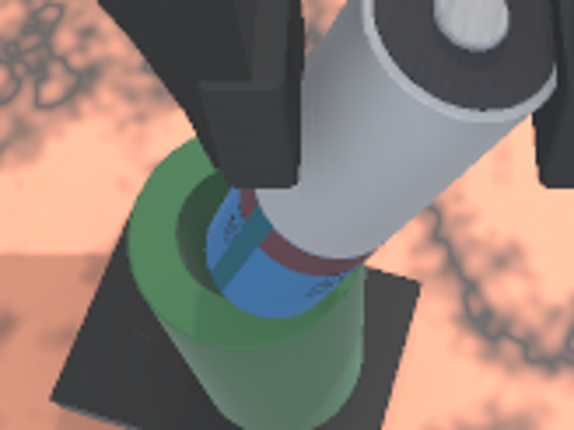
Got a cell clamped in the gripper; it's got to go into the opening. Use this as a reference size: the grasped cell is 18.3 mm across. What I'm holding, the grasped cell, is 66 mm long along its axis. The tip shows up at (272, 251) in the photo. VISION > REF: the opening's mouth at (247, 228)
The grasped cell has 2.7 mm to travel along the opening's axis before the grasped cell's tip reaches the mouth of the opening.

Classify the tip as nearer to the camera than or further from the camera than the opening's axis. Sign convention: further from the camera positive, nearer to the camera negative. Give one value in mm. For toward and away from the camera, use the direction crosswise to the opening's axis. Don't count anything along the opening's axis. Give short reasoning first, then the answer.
Tip at (272, 251), opening at (247, 228)
Gap along the axis ≈ 2.7 mm
Pushed straight in, it lands at (273, 257)
Its miss has a component of 34.7 px nearer to the camera
Scale that way ≈ 6.89 px/mm
Offset = 34.7 / 6.89 = 5.0 mm
So: -5.0

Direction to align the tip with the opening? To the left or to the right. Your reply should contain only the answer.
Left

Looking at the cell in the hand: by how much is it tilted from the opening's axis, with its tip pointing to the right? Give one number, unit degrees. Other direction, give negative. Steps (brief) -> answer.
Tip at (272, 251)
50 mm back along its center line: (403, 95)
If it were straight, that would be at (234, 79)
The difference has a component of 160.4 px to the right
At about 10.81 px/mm, that's 160.4 / 10.81 = 14.8 mm
Its back end leans asin(14.8 / 50) = 17° that way, so its tip points to the left
So: -17

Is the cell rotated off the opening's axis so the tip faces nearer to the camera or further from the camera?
Further
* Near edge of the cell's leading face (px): (287, 317)
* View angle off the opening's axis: 20°
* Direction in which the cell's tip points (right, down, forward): [-0.33, 0.43, 0.84]
